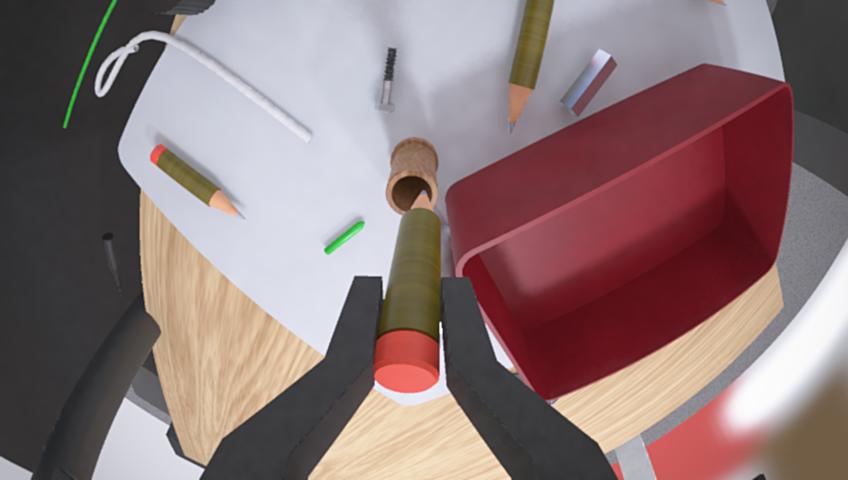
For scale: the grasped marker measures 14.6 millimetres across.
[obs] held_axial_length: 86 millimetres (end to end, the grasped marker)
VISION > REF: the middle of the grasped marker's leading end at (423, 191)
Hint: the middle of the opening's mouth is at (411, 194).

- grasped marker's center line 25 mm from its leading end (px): (420, 223)
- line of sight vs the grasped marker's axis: 26°

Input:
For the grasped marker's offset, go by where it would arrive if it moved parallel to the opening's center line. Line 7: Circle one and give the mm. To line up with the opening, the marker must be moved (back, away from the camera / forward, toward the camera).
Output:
Back, away from the camera, 1.5 mm

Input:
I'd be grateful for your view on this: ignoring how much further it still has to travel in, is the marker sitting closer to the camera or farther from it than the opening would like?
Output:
closer
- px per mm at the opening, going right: 2.4

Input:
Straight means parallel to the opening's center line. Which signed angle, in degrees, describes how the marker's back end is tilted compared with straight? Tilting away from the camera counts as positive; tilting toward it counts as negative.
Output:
+3°
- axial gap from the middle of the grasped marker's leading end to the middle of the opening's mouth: 0.2 mm

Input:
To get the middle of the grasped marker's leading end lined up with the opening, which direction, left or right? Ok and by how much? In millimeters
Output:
5.0 mm left

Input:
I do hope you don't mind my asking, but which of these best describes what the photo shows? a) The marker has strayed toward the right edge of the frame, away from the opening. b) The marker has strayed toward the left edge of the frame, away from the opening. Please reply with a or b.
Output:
a
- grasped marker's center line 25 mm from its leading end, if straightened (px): (424, 220)
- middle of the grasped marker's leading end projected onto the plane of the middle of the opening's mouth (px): (423, 191)
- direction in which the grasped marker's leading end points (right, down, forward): [0.06, -0.55, 0.83]

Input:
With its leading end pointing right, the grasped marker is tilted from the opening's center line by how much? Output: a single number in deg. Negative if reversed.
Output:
3

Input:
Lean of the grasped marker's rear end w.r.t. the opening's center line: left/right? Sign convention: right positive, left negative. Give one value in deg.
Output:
-3
